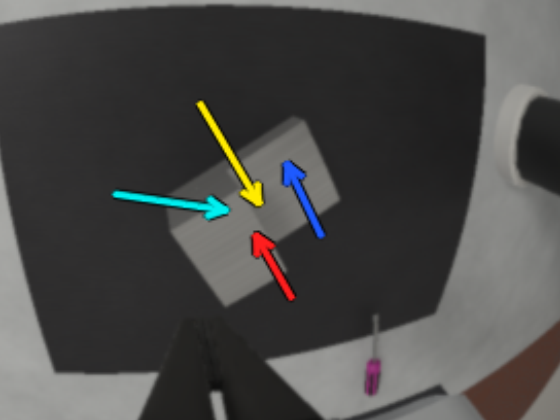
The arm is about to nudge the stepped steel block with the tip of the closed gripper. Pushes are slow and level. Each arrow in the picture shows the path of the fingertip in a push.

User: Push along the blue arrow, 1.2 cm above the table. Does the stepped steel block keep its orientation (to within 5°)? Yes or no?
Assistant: No
